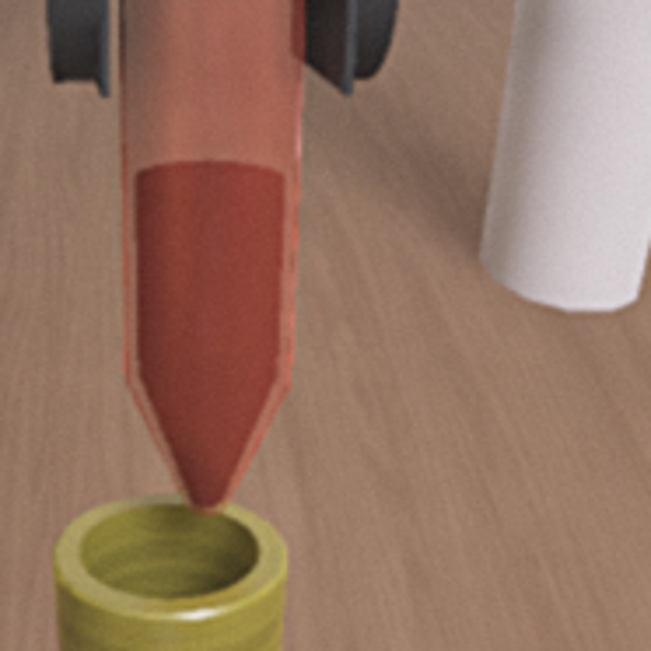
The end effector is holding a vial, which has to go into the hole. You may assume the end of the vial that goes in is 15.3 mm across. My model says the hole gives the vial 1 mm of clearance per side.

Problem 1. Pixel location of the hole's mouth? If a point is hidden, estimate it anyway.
(169, 548)
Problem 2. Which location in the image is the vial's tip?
(206, 506)
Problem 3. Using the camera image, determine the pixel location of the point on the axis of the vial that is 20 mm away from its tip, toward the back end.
(208, 314)
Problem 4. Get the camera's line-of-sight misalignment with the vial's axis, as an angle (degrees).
60
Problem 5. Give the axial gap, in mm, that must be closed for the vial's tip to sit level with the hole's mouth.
1.8 mm
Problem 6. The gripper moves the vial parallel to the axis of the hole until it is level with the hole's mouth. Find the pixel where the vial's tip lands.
(205, 522)
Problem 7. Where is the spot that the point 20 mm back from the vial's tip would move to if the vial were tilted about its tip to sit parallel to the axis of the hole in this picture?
(209, 314)
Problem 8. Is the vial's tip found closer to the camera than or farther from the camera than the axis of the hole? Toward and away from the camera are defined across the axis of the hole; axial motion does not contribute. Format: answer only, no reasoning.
Farther
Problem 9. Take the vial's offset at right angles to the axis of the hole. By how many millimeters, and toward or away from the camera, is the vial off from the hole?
5.0 mm away from the camera.
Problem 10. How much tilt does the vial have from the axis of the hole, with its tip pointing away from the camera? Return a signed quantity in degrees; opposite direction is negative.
0
